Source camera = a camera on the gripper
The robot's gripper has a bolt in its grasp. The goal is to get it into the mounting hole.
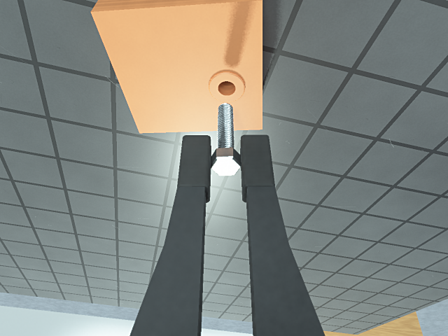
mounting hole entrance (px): (226, 88)
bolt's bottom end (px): (225, 108)
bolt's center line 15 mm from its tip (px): (225, 136)
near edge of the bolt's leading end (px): (225, 102)
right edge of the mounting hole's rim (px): (235, 89)
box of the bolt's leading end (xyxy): [218, 102, 232, 114]
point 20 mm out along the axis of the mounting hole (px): (224, 123)
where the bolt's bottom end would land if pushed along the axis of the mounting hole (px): (226, 92)
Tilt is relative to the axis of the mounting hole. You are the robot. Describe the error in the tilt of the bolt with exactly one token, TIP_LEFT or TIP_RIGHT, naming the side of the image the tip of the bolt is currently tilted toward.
TIP_LEFT
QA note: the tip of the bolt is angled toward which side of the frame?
Left
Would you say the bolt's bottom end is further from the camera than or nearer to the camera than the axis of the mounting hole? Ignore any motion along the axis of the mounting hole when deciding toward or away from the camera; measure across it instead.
further
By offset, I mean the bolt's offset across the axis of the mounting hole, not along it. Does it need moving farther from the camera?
No.
